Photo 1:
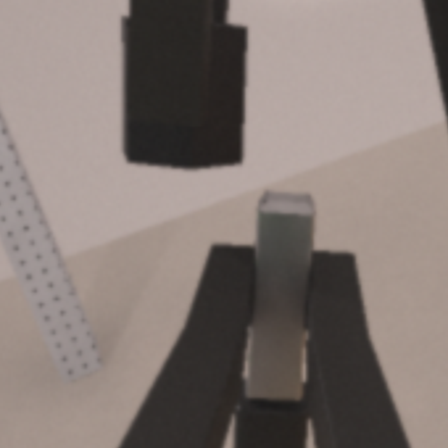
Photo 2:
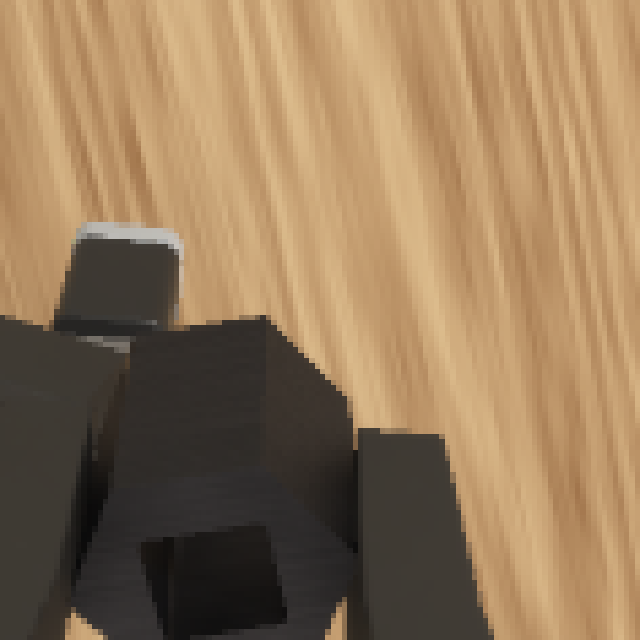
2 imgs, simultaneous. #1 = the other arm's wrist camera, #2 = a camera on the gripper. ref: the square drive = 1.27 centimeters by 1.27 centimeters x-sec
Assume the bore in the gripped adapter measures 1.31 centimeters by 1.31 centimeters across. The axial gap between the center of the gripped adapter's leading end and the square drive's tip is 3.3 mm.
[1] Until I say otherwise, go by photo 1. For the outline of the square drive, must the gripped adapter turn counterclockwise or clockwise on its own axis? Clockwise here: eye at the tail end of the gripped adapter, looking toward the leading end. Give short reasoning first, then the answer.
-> Across its leading end, its midline runs from (124, 157) to (236, 158)
Matched to the square drive, that would run from (125, 154) to (237, 161)
So it's rolled about 16° counterclockwise
Answer: Clockwise

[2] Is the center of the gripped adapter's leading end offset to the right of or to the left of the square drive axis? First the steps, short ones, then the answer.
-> Leading end at (181, 158), square drive at (287, 197)
Gap along the axis ≈ 3.3 mm
Pushed straight on, it lands at (181, 171)
Its miss has a component of 107.0 px left
Scale that way ≈ 4.39 px/mm
Offset = 107.0 / 4.39 = 24.4 mm
Answer: Left

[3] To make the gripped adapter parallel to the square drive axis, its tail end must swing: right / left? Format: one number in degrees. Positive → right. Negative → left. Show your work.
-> Leading end at (181, 158)
10 mm back along its center line: (182, 116)
If it were straight, that would be at (183, 116)
The difference has a component of 0.7 px left
At about 4.36 px/mm, that's 0.7 / 4.36 = 0.2 mm
Its tail end leans asin(0.2 / 10) = 1° that way, so its leading end points right
Answer: +1

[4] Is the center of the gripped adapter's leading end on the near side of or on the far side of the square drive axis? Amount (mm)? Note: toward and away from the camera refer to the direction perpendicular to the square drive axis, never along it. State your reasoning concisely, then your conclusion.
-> Photo 1: leading end at (181, 158), square drive at (287, 197)
Photo 2: leading end at (223, 419), square drive at (66, 563)
Let g be the gap along the axis, d the offset away from photo 1's camera, and s the offset to the right in photo 1
s ≈ -24.4 mm
In photo 1 it looks 7.4 mm out along the axis: 0.97 g + 0.23 d + 0.02 s = 7.4
In photo 2 it looks 14.4 mm across the axis (right is positive): 0.98 d + 0.21 s = 14.4
Solving: g = 3.4 mm, d = 19.9 mm
Answer: 19.9 mm to the far side
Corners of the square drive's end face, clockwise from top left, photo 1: (264, 190), (310, 193), (311, 204), (262, 201)
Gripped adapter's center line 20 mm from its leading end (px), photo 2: (218, 517)
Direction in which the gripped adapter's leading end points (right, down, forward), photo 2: [-0.09, -0.53, 0.85]
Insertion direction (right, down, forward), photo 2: [-0.07, -0.54, 0.84]
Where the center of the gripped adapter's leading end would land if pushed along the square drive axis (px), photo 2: (224, 405)

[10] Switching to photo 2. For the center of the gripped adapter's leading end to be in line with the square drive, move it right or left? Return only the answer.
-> Left

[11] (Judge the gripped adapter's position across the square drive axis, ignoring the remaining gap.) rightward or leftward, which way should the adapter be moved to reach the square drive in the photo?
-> leftward
